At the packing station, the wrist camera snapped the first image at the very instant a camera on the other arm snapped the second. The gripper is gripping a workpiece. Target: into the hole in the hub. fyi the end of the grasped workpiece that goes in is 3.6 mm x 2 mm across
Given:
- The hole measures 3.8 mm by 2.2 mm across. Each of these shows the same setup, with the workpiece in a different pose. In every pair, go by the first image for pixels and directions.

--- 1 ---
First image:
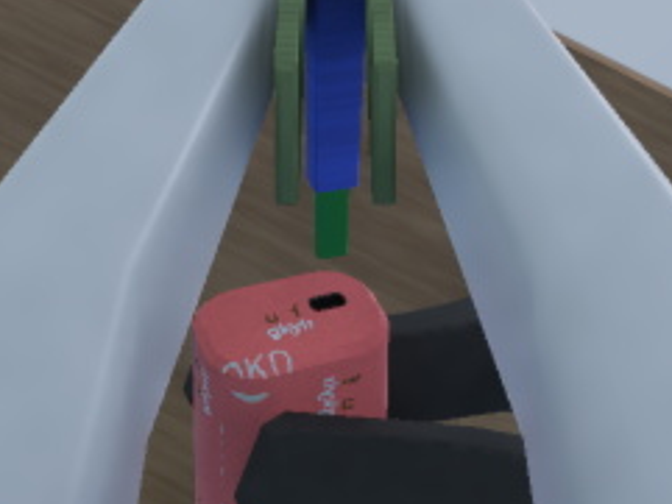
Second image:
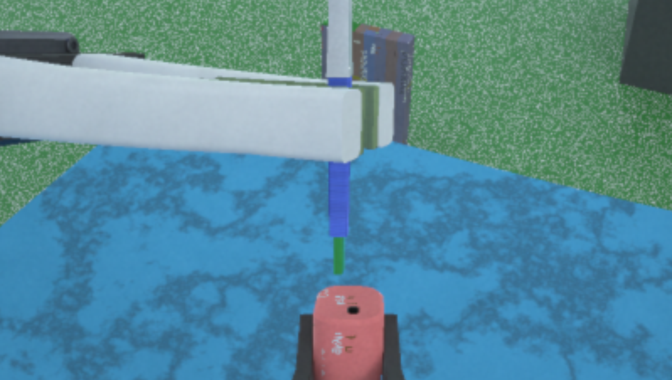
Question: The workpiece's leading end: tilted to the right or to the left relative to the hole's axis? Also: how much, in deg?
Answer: Left, 1°
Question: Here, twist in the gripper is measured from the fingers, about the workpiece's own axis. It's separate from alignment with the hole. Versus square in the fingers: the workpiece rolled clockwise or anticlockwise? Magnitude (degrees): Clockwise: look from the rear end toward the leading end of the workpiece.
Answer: Anticlockwise, 18°
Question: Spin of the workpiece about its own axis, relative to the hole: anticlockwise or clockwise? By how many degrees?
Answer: Clockwise, 3°
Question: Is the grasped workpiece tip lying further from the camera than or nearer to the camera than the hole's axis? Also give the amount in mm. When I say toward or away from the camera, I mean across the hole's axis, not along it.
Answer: Nearer, 3.3 mm
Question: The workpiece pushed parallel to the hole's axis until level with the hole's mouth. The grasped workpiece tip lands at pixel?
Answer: (329, 320)

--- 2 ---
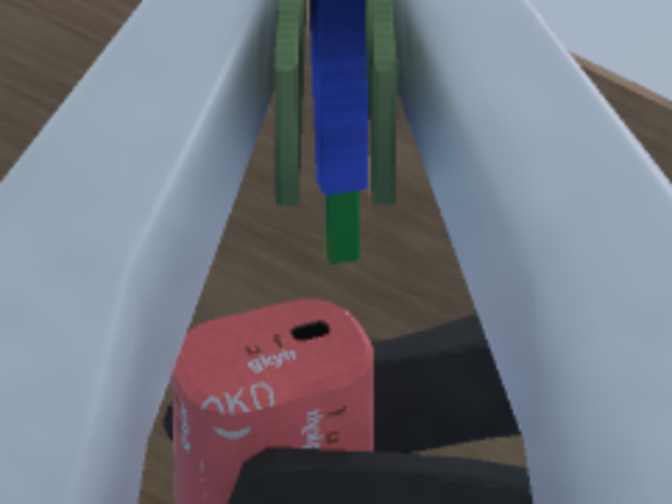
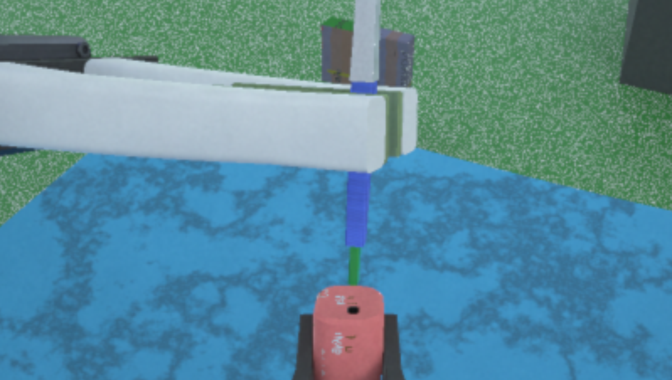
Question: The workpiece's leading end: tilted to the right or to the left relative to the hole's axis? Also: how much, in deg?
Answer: Right, 1°
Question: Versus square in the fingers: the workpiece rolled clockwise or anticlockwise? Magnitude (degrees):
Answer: Anticlockwise, 14°
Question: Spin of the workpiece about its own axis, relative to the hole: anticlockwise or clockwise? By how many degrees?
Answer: Clockwise, 8°
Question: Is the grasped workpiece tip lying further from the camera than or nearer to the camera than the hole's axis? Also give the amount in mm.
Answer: Further, 1.3 mm
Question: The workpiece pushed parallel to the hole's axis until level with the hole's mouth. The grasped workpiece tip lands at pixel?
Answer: (343, 322)

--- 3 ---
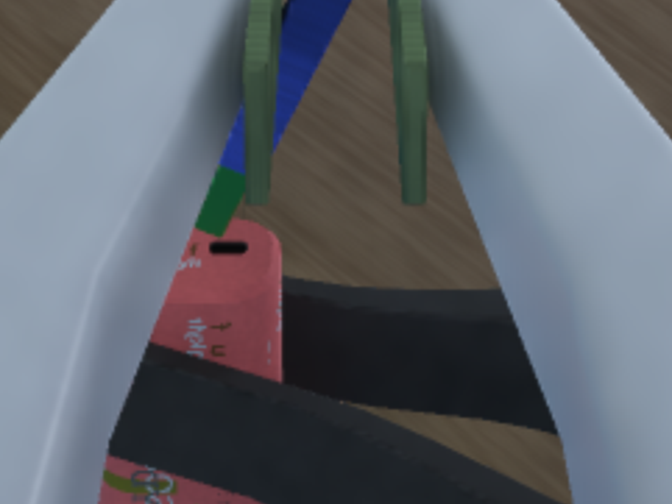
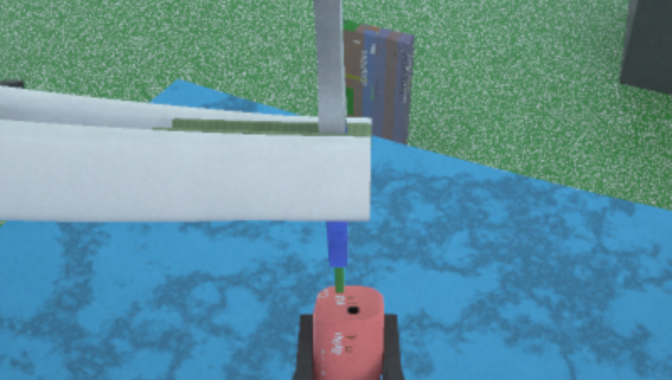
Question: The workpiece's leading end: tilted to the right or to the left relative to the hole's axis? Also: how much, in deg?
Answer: Left, 24°
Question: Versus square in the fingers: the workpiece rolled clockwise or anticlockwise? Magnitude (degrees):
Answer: 0°
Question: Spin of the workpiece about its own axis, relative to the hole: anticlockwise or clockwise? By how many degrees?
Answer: 0°
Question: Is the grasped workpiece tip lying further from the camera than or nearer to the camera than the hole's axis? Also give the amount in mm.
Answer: Nearer, 2.8 mm
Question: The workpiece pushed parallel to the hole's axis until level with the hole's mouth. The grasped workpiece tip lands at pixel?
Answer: (208, 264)

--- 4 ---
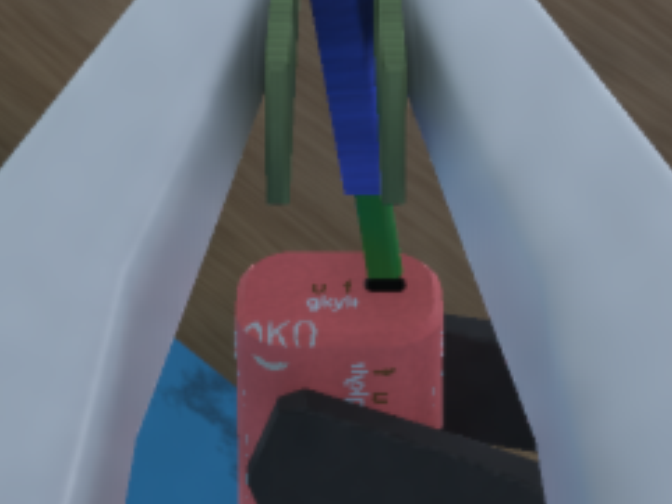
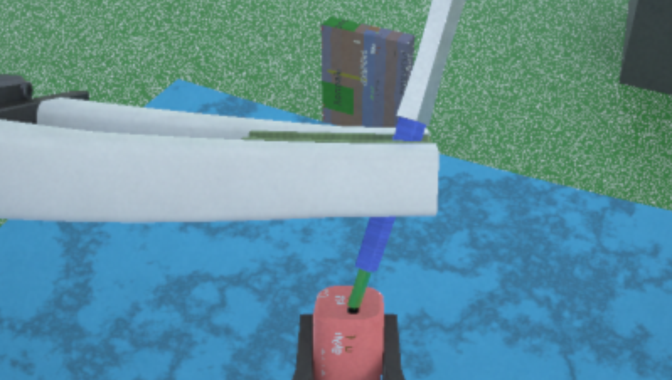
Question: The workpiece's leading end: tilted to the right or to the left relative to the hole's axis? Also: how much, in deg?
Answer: Right, 10°
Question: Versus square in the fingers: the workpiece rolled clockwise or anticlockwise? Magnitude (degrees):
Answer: Clockwise, 27°
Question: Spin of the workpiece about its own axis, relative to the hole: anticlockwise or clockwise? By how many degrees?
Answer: Clockwise, 25°
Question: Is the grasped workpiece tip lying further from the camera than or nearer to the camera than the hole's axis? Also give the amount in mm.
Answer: 0.0 mm
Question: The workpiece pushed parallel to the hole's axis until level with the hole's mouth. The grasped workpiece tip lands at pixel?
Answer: (385, 284)
